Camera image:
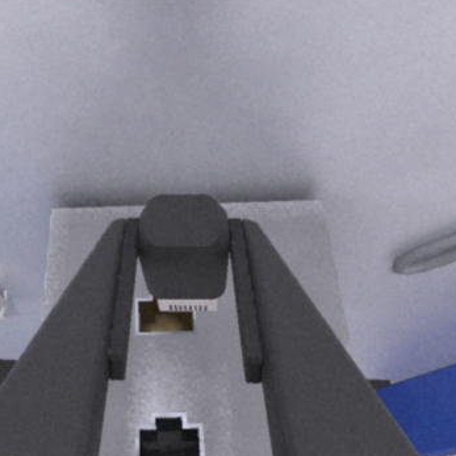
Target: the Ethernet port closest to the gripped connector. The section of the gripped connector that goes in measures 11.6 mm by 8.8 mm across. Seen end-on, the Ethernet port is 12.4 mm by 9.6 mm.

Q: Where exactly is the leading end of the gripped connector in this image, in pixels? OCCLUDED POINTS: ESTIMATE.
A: (188, 295)
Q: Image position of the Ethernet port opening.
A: (165, 315)
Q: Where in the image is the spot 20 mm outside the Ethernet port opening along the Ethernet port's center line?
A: (164, 279)
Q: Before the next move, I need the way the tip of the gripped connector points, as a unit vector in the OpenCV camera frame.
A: [0.08, 0.48, 0.87]
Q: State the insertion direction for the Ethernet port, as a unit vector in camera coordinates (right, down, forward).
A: [0.04, 0.55, 0.83]
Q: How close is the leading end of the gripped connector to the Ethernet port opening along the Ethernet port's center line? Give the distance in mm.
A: 12.4 mm
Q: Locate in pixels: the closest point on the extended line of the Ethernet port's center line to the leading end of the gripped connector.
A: (164, 294)
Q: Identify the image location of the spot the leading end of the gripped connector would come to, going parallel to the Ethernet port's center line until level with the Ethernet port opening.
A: (187, 316)
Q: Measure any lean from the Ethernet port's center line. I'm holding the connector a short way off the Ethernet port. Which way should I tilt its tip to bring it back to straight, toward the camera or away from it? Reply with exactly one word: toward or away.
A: toward
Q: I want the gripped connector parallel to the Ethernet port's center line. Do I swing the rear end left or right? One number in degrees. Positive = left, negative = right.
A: -2
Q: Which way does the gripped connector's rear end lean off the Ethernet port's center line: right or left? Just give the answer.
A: left
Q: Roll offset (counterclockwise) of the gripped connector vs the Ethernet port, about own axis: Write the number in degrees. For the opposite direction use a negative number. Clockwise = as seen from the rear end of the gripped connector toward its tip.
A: -2
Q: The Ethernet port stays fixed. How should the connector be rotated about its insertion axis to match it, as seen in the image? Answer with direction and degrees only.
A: counterclockwise 2 degrees
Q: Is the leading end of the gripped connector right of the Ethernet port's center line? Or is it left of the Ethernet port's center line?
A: right
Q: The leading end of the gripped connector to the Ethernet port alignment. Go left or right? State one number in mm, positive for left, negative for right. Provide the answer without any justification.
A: 4.9
